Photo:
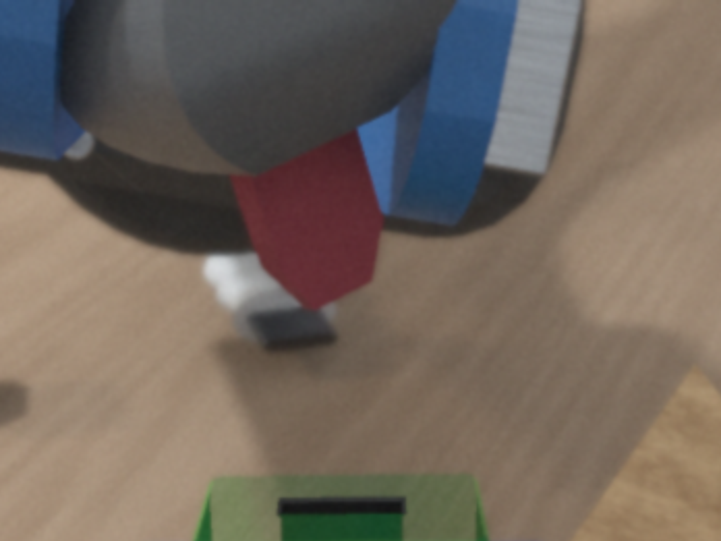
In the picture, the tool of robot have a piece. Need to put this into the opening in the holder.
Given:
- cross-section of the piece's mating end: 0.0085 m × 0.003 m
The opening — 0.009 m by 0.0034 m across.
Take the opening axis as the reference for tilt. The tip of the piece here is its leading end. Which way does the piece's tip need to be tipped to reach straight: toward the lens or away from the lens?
Toward the lens, by 5°.
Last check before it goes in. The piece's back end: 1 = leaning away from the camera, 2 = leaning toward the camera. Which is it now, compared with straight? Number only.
2
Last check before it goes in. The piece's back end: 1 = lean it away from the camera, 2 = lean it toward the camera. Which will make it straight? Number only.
1
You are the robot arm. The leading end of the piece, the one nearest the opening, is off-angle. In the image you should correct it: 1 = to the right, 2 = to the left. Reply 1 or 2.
2
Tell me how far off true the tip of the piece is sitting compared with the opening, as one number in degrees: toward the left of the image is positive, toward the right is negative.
-16°
